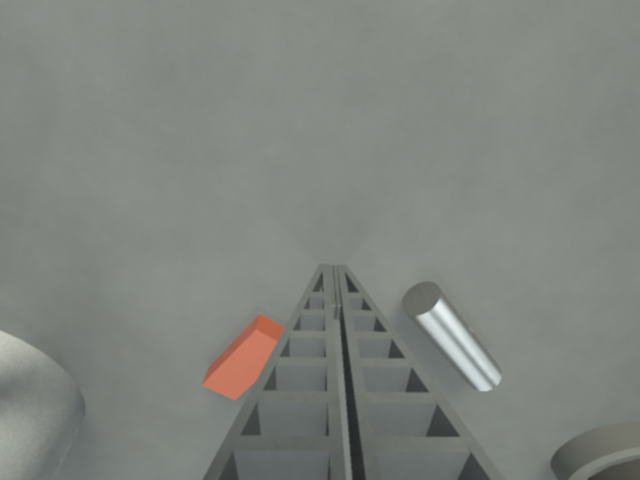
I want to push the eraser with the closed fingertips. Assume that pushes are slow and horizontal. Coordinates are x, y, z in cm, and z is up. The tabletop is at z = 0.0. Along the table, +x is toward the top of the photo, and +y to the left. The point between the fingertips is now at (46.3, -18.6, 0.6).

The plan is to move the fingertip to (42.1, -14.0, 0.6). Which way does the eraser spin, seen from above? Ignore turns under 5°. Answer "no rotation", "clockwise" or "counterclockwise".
counterclockwise

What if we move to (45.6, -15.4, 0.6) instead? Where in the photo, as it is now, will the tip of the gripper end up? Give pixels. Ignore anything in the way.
(270, 281)

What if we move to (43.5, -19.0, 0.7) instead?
(338, 314)

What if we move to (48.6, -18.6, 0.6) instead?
(333, 231)

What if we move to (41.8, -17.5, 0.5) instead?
(312, 334)

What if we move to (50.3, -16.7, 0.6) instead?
(291, 196)
